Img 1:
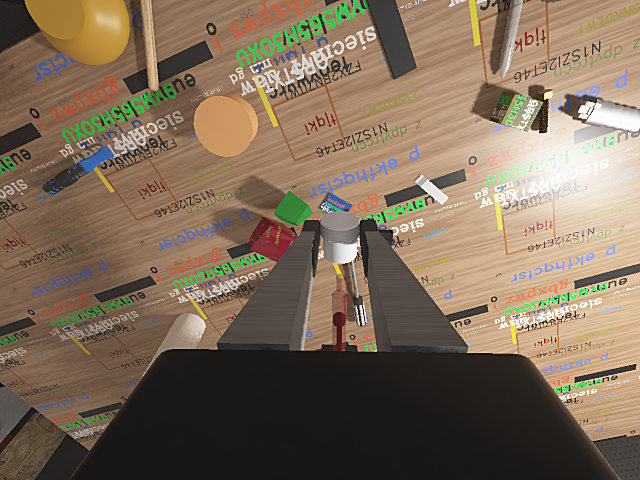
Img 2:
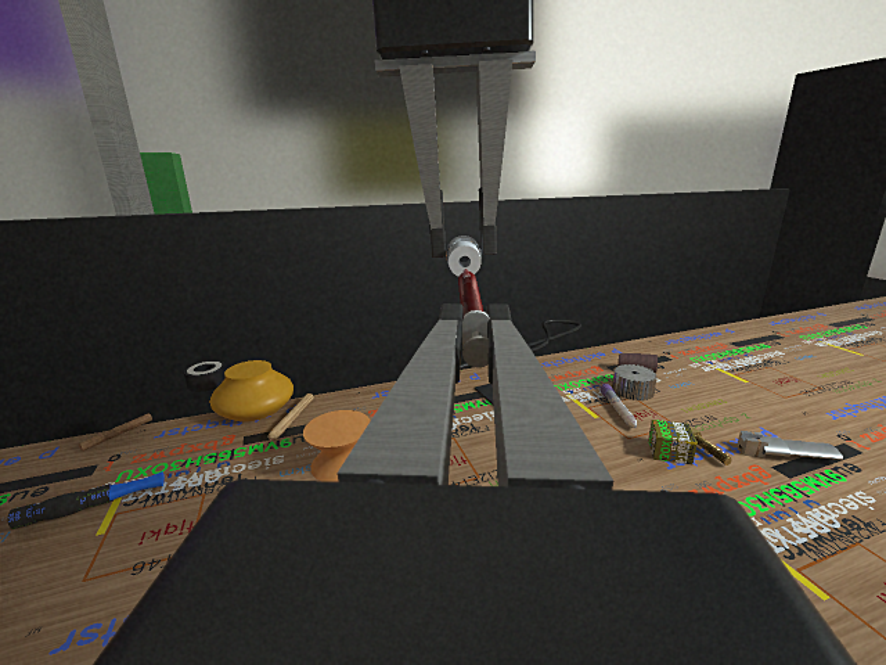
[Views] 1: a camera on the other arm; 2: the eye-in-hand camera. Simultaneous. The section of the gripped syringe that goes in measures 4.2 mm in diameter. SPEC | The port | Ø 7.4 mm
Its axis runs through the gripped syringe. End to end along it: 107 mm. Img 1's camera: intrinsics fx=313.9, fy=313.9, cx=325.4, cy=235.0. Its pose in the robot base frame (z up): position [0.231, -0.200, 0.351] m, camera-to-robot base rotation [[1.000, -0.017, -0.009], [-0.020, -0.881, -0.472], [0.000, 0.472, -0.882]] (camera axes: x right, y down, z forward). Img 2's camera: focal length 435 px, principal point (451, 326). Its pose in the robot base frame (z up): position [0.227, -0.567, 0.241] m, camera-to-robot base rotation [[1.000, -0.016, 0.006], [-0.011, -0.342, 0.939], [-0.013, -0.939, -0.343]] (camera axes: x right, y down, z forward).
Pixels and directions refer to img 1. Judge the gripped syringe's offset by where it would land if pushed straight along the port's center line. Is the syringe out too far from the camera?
Yes
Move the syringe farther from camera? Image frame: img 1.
No
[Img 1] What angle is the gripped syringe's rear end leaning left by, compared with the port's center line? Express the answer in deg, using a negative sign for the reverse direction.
0
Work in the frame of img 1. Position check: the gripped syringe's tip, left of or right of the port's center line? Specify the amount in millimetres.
0.3 mm left
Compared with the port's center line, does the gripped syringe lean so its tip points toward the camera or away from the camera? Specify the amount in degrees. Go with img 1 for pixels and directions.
0 degrees
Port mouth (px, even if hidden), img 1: (339, 254)
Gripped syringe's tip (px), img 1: (339, 275)
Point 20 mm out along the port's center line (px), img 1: (339, 279)
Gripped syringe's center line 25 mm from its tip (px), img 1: (339, 304)
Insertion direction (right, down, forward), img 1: [-0.02, -0.86, -0.51]
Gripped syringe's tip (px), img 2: (465, 271)
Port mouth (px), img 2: (464, 261)
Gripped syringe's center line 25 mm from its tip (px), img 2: (467, 284)
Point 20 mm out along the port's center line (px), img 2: (466, 270)
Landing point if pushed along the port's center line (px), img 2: (464, 264)
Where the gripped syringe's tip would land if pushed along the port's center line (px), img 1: (339, 252)
